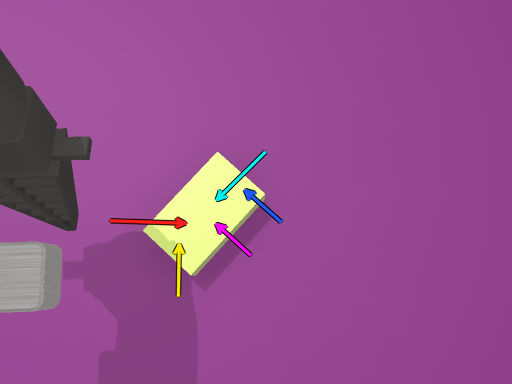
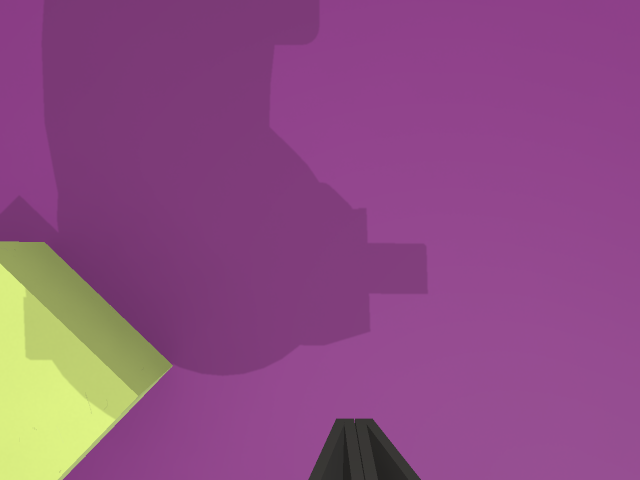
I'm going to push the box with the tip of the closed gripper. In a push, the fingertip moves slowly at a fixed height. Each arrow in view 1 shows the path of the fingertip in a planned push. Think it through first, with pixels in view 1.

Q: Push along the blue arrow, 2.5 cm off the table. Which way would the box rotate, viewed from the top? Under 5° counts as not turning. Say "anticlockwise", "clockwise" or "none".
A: Center of mass: [206, 214]
Path: [280, 221] to [245, 190]
Looking along the push, its line passes 3.7 cm right of the center of mass.
Pushing on the right turns it counterclockwise.
Answer: anticlockwise
